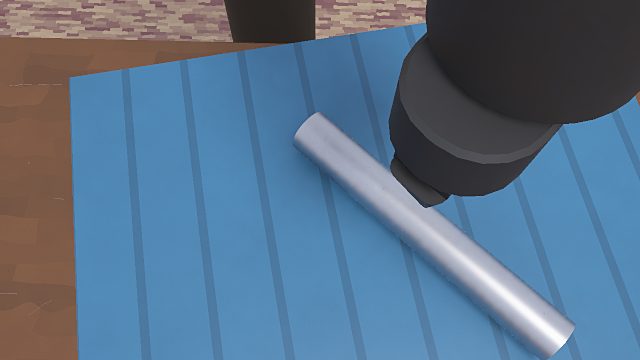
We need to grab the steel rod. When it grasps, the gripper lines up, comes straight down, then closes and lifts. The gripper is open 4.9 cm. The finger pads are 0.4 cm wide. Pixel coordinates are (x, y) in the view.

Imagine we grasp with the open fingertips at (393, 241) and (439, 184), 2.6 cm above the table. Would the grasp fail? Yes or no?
Yes
